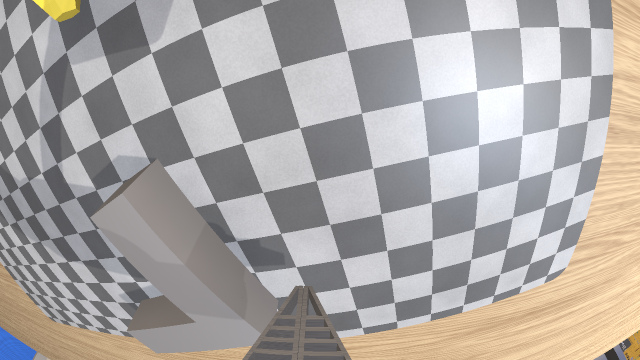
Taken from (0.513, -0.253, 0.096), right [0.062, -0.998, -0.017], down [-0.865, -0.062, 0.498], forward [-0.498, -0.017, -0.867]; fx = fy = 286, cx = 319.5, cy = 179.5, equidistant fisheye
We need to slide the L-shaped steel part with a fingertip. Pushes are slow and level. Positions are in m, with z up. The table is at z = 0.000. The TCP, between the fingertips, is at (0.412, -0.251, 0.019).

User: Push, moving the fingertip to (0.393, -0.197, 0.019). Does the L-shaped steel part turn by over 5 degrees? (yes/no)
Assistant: no

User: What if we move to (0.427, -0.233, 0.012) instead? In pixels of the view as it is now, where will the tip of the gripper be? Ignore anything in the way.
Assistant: (263, 254)
